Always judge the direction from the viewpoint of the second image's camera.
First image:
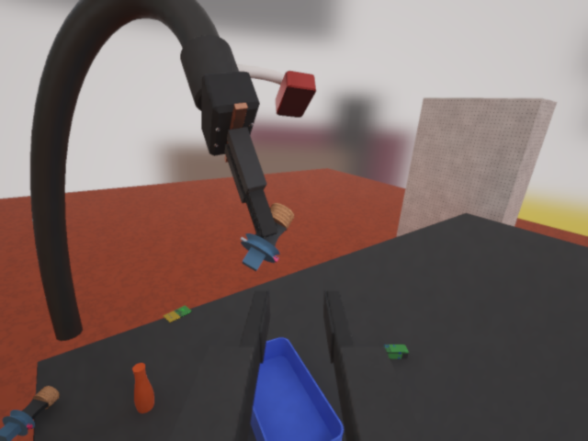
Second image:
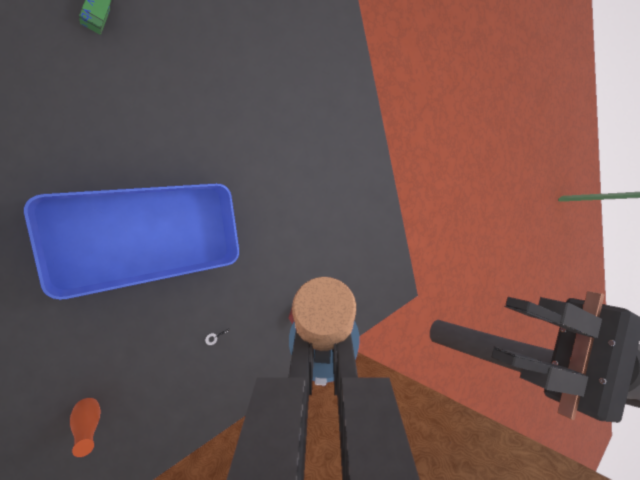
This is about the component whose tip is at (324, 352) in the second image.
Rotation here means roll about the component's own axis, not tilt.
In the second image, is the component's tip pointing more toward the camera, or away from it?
away
